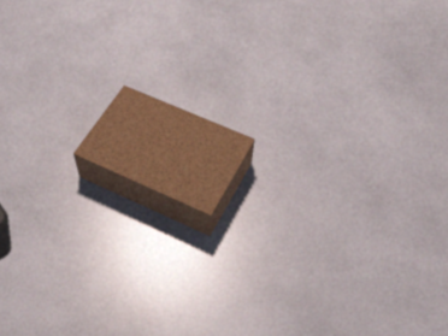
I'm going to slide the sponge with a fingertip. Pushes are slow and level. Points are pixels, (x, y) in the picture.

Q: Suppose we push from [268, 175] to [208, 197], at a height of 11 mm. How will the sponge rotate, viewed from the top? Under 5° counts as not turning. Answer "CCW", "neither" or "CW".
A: CW
